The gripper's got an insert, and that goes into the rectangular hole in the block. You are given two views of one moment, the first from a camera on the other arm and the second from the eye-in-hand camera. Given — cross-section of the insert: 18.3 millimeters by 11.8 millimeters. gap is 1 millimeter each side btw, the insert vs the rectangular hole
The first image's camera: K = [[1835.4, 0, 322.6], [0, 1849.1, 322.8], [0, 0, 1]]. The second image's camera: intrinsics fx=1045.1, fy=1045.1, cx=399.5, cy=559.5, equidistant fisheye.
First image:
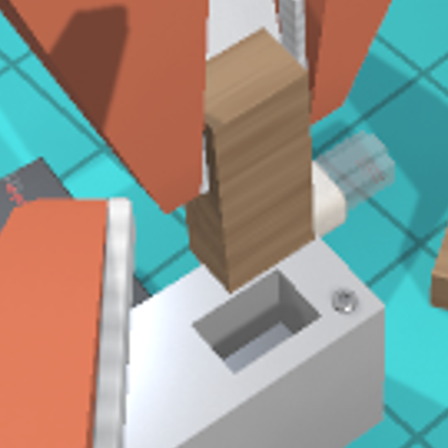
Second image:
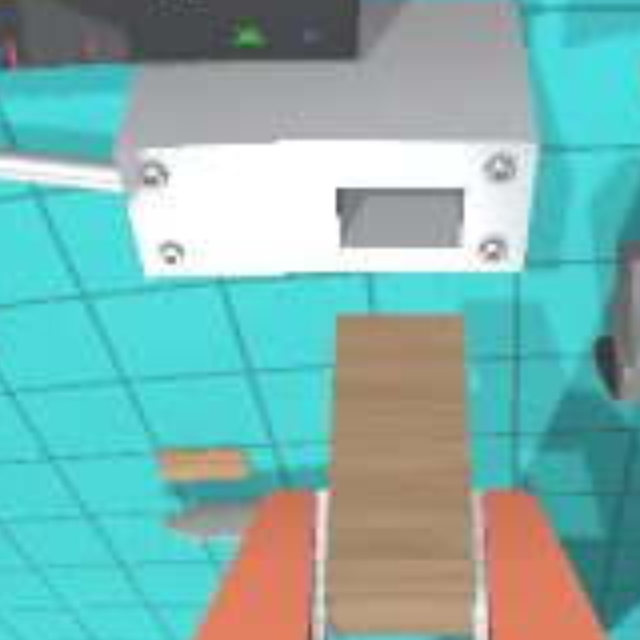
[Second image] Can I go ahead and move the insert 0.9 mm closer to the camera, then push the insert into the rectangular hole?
Yes. It's already straight, so go ahead.

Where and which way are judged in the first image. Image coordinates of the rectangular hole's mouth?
(256, 320)

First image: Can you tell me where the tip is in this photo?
(252, 244)

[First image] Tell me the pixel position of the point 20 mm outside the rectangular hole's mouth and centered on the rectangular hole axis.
(251, 258)

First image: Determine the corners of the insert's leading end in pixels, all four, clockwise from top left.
(190, 250), (274, 197), (314, 239), (230, 294)

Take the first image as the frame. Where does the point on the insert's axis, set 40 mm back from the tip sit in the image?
(239, 95)

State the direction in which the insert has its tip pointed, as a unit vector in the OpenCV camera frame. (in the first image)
[0.02, 0.54, 0.84]

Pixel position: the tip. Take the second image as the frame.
(400, 340)

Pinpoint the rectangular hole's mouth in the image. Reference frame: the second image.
(400, 218)

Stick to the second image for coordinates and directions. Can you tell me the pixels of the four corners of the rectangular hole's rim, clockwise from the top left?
(335, 187), (465, 187), (461, 248), (338, 248)

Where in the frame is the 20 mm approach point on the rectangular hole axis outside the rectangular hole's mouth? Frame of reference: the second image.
(400, 310)

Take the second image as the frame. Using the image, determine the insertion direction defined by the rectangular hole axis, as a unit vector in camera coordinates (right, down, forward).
[0.00, -0.89, 0.47]

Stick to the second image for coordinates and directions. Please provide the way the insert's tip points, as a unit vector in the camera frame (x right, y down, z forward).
[0.00, -0.89, 0.47]

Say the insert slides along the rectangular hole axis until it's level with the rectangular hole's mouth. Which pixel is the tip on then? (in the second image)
(400, 222)

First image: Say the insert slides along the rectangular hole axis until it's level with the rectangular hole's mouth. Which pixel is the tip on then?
(259, 323)
